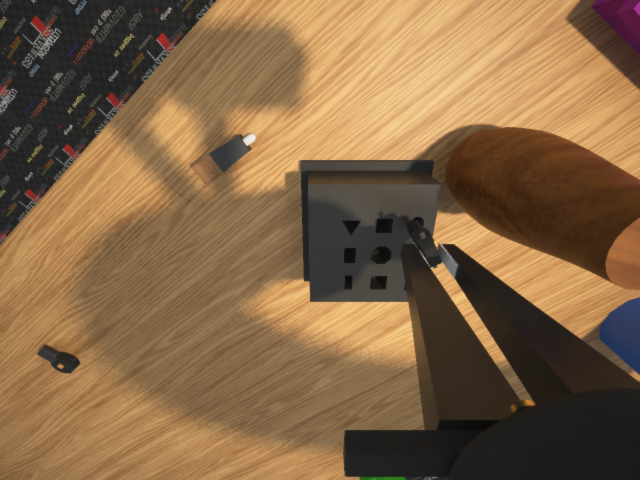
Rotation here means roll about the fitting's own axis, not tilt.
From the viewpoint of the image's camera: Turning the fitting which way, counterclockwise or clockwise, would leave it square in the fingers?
Clockwise

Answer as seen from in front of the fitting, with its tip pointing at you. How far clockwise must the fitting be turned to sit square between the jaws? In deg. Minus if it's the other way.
-28

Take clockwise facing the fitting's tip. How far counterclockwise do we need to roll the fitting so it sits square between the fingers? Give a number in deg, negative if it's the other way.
28

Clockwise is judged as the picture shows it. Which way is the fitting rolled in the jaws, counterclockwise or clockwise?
Counterclockwise
